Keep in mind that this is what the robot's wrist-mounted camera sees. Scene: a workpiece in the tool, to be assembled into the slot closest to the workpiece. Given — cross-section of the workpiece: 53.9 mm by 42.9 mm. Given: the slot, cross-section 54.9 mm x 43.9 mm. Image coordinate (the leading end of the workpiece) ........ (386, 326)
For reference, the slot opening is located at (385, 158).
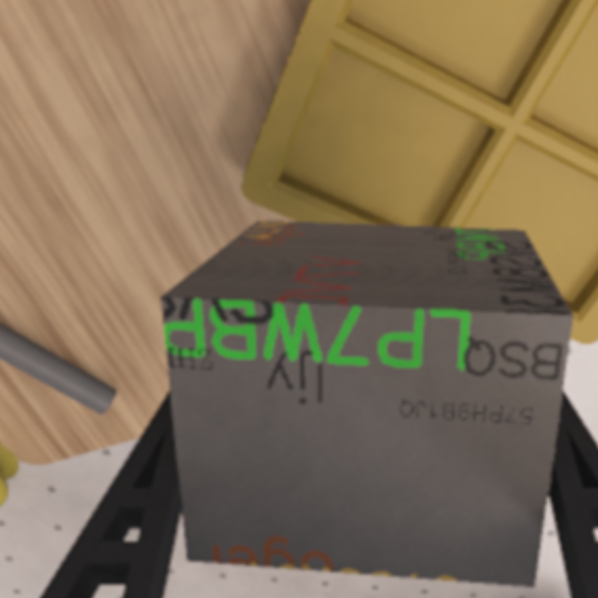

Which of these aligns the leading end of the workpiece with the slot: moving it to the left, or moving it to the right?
Right
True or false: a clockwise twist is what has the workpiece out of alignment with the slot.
False
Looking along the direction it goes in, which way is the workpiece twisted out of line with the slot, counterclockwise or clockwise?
It's twisted 25° counterclockwise out of line.
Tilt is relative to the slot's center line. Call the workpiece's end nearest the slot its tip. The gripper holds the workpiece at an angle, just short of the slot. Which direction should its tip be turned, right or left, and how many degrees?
Left, 5 degrees
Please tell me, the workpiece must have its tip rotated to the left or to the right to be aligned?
To the left.
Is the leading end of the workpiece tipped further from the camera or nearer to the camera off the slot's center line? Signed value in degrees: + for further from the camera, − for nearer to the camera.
15
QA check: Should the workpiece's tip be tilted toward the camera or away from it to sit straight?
The tip should be tilted 15° toward the camera.
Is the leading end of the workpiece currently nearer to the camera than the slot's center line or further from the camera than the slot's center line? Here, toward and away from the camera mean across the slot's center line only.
Further
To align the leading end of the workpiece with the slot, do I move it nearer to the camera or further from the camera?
Nearer
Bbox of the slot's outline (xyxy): [277, 48, 497, 250]
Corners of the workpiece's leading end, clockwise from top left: (257, 220), (524, 229), (503, 423), (265, 409)
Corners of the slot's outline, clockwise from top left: (333, 48), (497, 131), (428, 250), (277, 183)
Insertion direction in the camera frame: [-0.02, -0.61, 0.79]
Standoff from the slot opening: 92.1 mm
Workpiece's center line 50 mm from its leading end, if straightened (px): (398, 495)
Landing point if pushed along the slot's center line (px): (374, 169)
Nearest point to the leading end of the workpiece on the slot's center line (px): (402, 311)
